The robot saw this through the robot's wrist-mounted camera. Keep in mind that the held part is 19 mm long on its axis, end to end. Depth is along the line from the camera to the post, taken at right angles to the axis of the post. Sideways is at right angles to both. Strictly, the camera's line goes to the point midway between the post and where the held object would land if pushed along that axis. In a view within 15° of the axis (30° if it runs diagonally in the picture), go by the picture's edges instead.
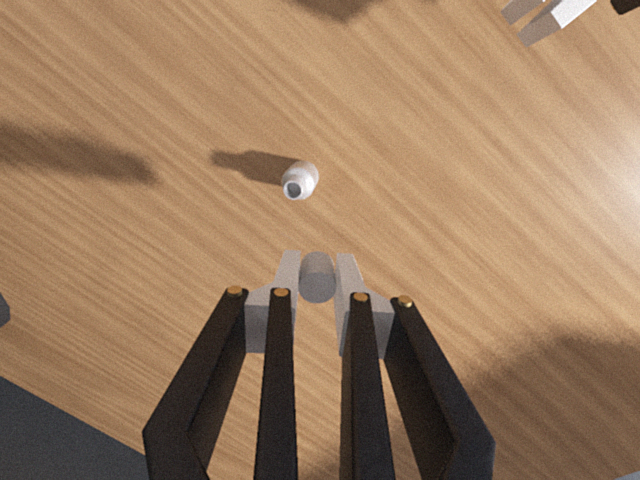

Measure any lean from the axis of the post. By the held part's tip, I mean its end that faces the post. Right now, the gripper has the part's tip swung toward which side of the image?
Left
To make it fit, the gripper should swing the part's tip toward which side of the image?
Right
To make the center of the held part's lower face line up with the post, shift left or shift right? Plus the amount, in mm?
left, 27.8 mm
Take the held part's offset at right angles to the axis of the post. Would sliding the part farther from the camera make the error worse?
Yes
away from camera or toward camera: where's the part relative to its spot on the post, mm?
away from camera, 14.1 mm
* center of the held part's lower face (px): (317, 265)
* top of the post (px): (292, 190)
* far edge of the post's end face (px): (289, 199)
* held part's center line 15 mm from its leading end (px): (317, 283)
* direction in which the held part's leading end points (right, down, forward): [-0.01, -0.44, 0.90]
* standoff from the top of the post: 44.8 mm
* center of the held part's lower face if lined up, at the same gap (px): (273, 217)
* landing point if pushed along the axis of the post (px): (326, 229)
